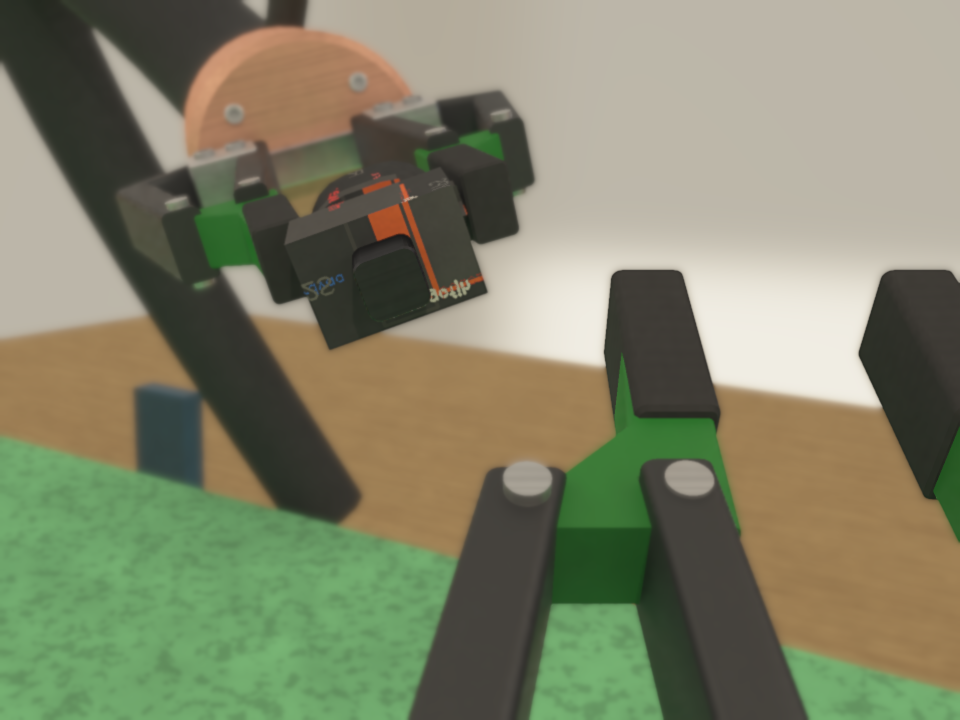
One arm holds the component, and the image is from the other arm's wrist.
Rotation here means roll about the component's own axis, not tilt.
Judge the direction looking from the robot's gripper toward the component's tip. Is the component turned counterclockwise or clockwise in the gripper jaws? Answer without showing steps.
clockwise
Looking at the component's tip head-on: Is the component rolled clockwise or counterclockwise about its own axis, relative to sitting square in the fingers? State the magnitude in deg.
counterclockwise, 6°
